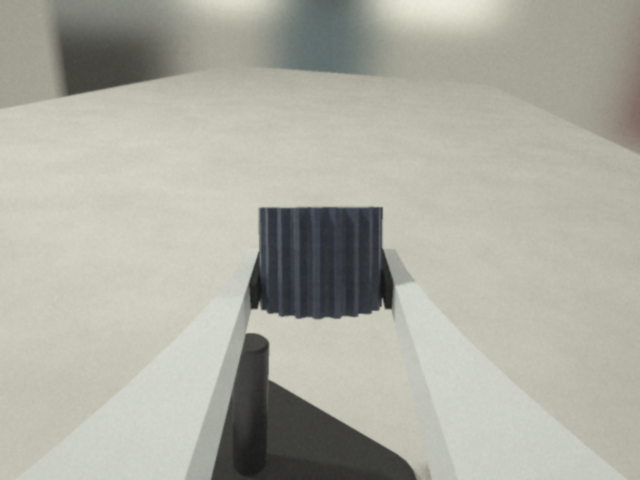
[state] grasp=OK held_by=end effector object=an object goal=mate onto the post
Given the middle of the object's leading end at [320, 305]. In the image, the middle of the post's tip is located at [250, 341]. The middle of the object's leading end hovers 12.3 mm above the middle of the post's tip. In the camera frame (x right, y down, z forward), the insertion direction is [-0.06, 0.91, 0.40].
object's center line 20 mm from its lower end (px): [320, 222]
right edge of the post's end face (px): [266, 342]
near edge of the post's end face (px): [249, 351]
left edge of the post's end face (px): [234, 341]
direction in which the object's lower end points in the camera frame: [0.00, 1.00, 0.09]
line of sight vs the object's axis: 78.1 deg
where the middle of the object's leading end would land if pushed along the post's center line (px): [317, 347]
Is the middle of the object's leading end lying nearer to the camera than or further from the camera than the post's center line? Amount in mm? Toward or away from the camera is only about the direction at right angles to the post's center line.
nearer, 1.6 mm
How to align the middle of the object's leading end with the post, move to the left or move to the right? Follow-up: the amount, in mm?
left, 17.0 mm
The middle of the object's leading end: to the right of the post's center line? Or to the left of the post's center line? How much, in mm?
right, 17.0 mm
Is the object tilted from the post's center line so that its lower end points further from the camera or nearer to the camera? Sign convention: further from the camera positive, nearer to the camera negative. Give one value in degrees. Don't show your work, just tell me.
-18.6
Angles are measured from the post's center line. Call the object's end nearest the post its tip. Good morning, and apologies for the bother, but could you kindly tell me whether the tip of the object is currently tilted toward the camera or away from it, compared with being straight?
Toward
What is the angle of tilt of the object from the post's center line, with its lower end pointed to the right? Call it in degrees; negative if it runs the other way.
3.0
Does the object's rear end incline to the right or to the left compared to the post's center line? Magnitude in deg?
left, 3.0 deg
